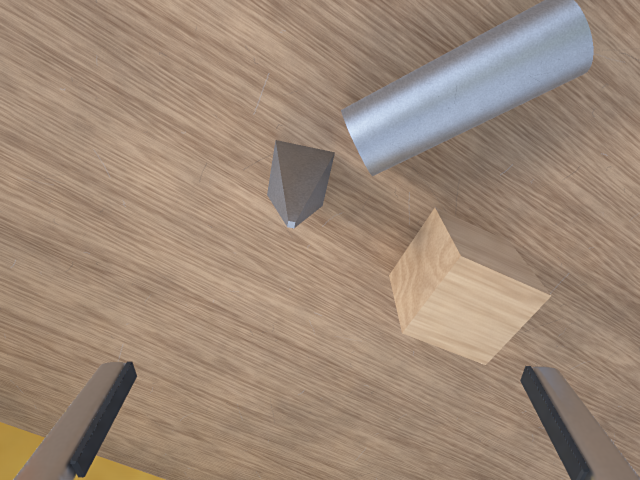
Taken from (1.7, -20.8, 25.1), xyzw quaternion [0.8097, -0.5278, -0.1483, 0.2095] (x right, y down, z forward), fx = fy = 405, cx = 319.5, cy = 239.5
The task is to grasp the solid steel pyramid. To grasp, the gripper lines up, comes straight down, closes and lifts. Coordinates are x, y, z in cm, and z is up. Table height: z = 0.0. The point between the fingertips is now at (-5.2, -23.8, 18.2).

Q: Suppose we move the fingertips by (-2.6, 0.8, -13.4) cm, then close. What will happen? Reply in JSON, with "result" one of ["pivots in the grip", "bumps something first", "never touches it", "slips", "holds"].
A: {"result": "holds"}
